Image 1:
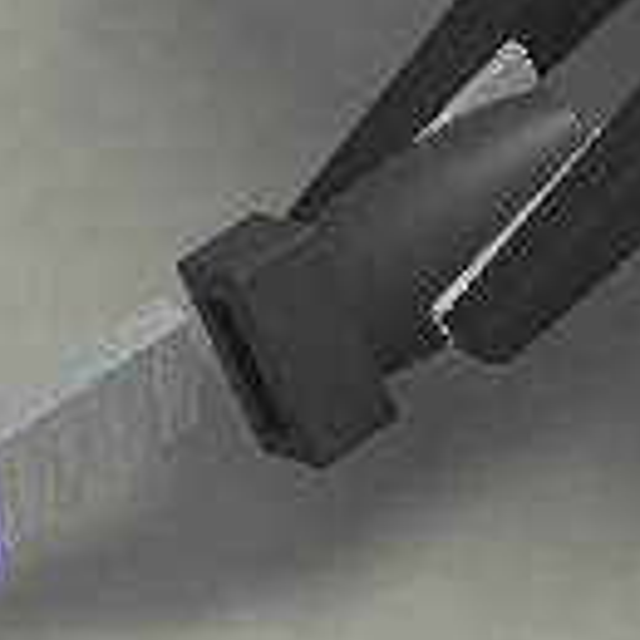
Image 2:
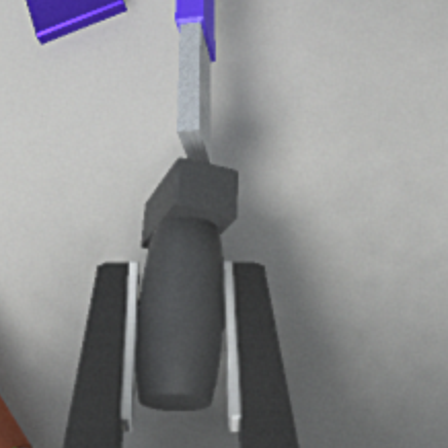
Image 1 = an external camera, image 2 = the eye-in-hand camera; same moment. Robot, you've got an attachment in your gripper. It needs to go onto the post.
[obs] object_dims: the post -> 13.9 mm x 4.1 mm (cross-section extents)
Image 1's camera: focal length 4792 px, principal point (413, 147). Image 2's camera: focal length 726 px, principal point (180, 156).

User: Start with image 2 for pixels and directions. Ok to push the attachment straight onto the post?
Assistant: Not yet. Tilt the attachment's back end 3° to the right, pivoting on its leading end. Roll it 30° anticlockwise, as seen from its back end. Move the attachment 0.8 mm to the right and 4.8 mm nearer to the camera. Then push it straight on.

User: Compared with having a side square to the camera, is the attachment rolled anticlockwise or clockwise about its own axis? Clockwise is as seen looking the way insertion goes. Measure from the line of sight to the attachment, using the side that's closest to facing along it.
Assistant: clockwise

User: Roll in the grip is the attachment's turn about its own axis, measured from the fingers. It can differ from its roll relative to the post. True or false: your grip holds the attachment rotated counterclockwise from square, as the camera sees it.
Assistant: False

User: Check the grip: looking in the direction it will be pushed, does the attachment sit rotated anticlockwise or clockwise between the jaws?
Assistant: It sits rotated clockwise between the jaws.
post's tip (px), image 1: (182, 357)
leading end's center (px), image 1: (247, 366)
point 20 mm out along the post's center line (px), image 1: (341, 252)
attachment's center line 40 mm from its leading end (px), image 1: (564, 158)
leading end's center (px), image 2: (189, 187)
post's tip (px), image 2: (194, 148)
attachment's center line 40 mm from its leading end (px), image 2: (174, 399)
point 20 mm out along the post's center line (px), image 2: (193, 245)
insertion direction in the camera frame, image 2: [0.02, -0.88, 0.47]
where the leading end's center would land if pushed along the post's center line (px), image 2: (190, 159)
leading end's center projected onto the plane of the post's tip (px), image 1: (197, 400)

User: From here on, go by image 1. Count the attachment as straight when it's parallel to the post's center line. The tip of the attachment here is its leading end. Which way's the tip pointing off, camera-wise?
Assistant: Away from the camera.

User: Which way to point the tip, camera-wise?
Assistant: Toward the camera.
